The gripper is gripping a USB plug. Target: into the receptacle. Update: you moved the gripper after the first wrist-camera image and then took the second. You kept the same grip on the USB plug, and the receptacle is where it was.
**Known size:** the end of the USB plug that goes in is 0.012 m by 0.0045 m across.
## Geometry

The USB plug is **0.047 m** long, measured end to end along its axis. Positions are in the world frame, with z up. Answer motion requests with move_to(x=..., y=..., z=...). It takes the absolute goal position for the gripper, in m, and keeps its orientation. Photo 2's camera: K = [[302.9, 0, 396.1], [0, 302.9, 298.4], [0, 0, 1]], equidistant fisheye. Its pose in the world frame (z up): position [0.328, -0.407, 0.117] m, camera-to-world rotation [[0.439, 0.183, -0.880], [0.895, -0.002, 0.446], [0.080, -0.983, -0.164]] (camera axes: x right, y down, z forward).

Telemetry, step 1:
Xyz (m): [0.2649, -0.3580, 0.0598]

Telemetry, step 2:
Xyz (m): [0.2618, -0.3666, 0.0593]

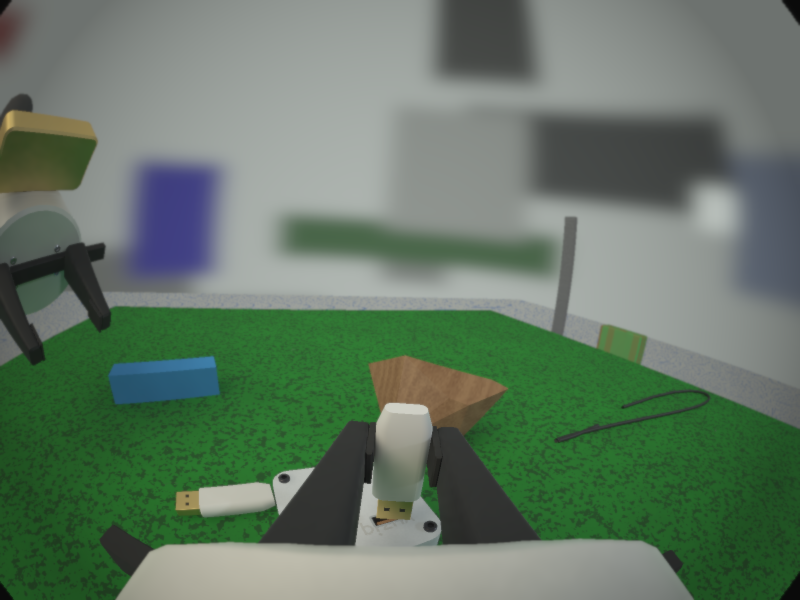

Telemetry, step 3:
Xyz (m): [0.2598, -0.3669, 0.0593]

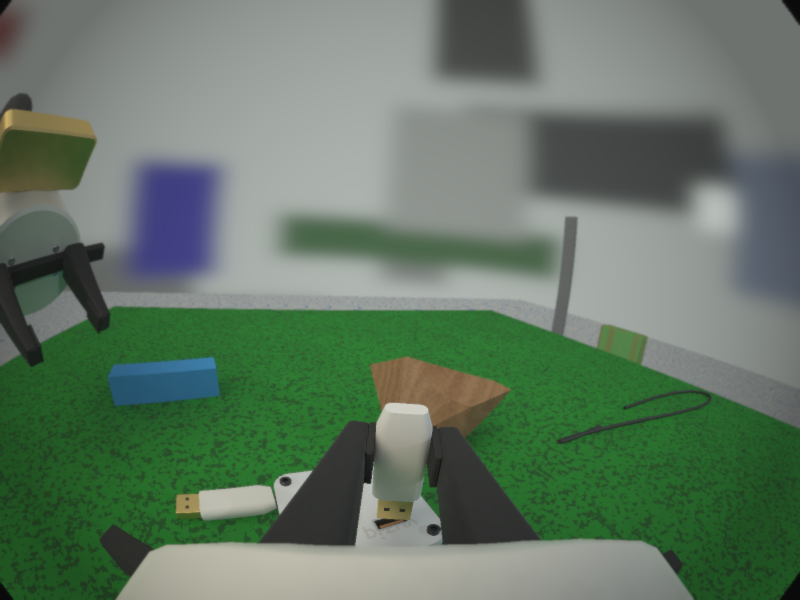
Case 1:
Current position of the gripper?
[0.2598, -0.3669, 0.0593]

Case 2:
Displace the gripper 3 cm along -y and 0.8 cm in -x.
move_to(x=0.2518, y=-0.3969, z=0.0593)

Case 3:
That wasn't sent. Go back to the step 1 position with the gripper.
move_to(x=0.2649, y=-0.3580, z=0.0598)
